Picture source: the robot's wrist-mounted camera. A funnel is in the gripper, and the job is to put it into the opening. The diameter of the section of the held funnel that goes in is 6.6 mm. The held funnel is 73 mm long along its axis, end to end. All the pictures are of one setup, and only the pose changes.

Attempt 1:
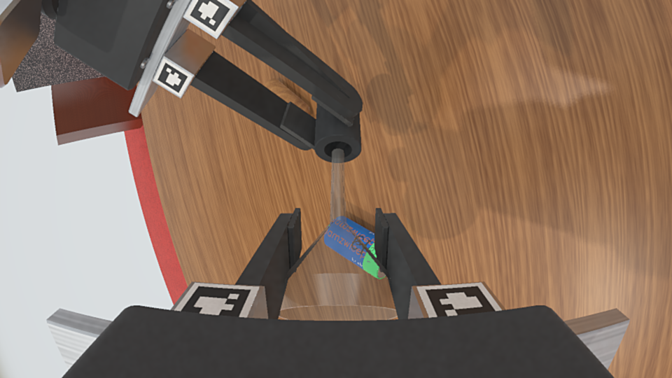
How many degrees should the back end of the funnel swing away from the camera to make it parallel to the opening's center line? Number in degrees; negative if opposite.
0
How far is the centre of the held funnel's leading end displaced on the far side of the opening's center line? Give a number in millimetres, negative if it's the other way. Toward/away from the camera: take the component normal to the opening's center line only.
0.0
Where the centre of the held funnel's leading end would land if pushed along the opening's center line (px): (338, 150)

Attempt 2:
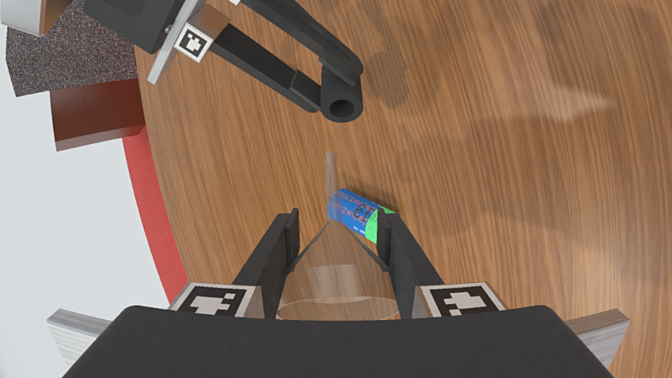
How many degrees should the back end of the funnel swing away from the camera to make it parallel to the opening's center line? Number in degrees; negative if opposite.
+3
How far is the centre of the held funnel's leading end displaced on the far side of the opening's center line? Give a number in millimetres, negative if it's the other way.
+3.6
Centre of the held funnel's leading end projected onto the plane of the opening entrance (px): (330, 114)
